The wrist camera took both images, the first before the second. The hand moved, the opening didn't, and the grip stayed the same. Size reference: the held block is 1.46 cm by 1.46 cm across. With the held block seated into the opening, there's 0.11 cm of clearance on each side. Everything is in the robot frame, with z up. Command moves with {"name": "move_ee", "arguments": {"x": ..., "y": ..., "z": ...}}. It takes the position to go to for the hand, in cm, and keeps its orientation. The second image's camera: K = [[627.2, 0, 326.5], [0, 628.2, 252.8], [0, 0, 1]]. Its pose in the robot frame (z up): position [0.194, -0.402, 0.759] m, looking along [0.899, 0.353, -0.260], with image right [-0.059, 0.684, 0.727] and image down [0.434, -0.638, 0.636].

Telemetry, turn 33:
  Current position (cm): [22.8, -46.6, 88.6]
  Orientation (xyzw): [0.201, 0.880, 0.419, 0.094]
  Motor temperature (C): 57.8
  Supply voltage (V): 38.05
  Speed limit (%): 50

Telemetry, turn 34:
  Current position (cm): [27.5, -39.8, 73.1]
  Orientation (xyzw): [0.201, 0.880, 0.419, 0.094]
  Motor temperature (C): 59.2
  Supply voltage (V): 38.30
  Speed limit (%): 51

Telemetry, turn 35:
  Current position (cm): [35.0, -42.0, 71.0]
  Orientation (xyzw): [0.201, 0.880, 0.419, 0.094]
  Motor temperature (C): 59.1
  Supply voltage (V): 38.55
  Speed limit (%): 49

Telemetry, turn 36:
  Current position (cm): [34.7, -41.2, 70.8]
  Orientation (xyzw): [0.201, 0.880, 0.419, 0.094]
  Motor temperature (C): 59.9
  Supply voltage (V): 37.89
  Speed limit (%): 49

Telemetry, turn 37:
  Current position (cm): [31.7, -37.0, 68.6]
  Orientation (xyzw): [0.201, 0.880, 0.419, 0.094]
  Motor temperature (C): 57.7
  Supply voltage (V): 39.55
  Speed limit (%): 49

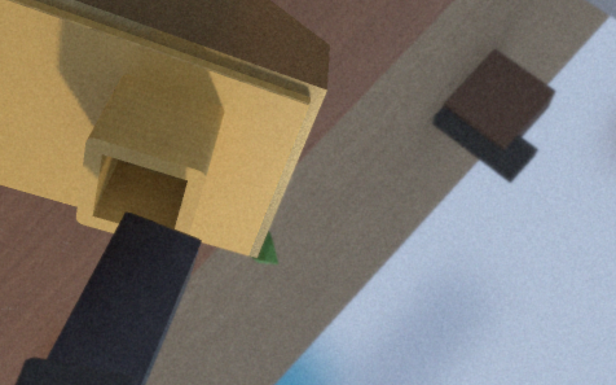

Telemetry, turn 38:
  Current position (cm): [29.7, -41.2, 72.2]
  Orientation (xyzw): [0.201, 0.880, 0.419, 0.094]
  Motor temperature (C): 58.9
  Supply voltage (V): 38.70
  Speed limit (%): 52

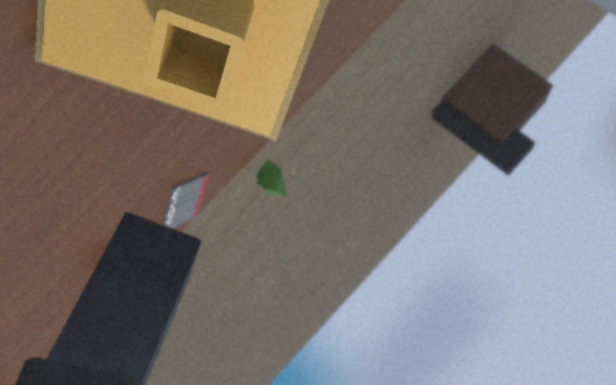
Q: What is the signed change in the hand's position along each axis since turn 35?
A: [-5.3, 0.8, 1.2]
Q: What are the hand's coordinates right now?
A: [29.7, -41.2, 72.2]
